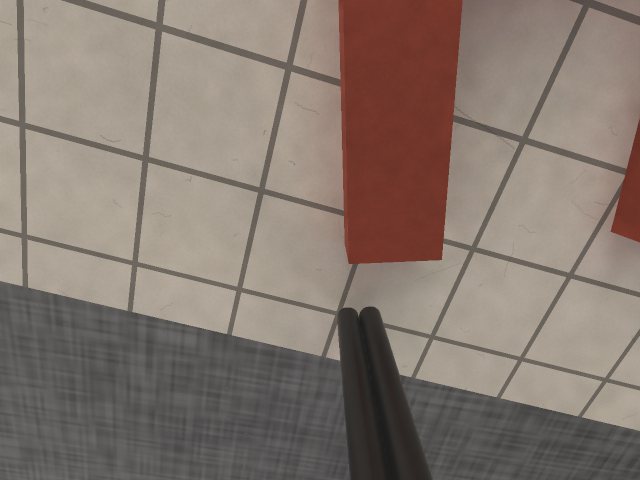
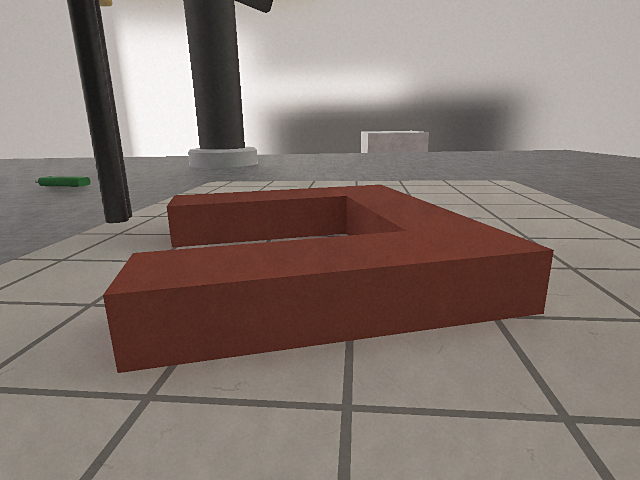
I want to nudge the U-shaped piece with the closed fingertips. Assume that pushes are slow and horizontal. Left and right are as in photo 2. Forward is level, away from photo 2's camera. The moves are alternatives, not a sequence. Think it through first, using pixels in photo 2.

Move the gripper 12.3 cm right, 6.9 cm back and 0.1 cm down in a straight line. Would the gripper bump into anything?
Path of the gripper's tip: [119, 219] to [426, 270]
Height above the table: 0.9 cm to 0.8 cm
After 2.8 cm, a finger hits the U-shaped piece at [168, 205].
Answer: Yes.

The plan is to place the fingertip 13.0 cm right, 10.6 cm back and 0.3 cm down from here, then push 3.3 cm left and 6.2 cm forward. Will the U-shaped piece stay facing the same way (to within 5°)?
Center of mass: [330, 235]
Path: [505, 344] to [334, 251]
Looking along the push, its line passes 0.3 cm left of the center of mass.
That leaves almost no lever to turn it.
Answer: Yes.

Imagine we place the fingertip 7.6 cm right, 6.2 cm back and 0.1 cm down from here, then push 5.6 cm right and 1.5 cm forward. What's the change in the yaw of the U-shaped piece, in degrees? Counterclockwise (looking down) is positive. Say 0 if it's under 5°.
Center of mass: [330, 235]
Path: [268, 266] to [435, 248]
Looking along the push, its line passes 2.2 cm right of the center of mass.
Pushing on the right turns it counterclockwise.
Answer: 11

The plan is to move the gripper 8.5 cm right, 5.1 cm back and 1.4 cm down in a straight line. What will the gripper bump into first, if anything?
Path of the gripper's tip: [119, 219] to [300, 289]
Height above the table: 0.9 cm to -0.6 cm
After 2.8 cm, a finger hits the U-shaped piece at [167, 206].
Answer: The U-shaped piece

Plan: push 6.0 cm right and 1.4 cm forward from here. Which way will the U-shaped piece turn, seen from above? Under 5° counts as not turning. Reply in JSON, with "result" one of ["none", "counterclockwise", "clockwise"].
Center of mass: [330, 235]
Path: [119, 219] to [255, 210]
Looking along the push, its line passes 5.5 cm left of the center of mass.
Pushing on the left turns it clockwise.
Answer: {"result": "clockwise"}
